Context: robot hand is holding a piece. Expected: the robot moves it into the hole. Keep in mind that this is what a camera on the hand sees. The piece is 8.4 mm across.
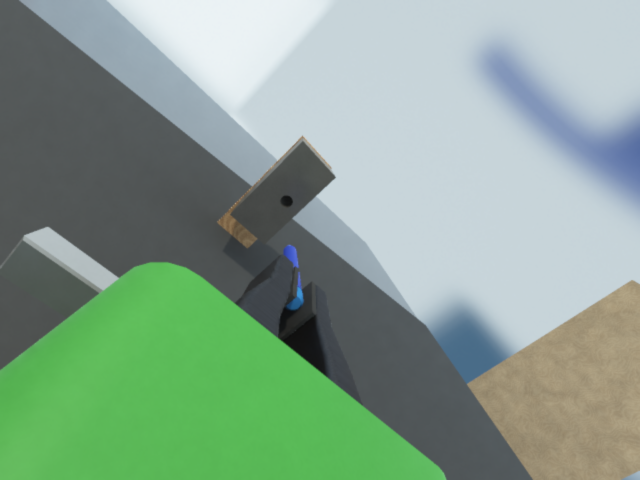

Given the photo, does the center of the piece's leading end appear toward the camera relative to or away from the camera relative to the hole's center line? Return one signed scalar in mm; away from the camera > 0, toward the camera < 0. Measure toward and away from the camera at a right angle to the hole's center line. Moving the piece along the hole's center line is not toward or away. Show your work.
Leading end at (289,244), hole at (286,201)
Gap along the axis ≈ 37.1 mm
Pushed straight in, it lands at (291,226)
Its miss has a component of 24.3 px away from the camera
Scale that way ≈ 1.19 px/mm
Offset = 24.3 / 1.19 = 20.4 mm
=> +20.4
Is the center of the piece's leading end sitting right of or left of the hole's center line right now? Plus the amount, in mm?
right, 6.1 mm
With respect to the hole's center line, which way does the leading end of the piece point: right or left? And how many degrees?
left, 2°
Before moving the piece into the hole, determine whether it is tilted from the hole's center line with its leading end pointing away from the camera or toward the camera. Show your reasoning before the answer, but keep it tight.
Leading end at (289,244)
50 mm back along its center line: (291,270)
If it were straight, that would be at (285,282)
The difference has a component of 11.8 px toward the camera
At about 1.63 px/mm, that's 11.8 / 1.63 = 7.2 mm
Its back end leans asin(7.2 / 50) = 8° that way, so its leading end points away from the camera
=> away
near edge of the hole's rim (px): (287,195)
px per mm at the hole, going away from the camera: 1.2
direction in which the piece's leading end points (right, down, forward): [-0.12, -0.26, 0.96]
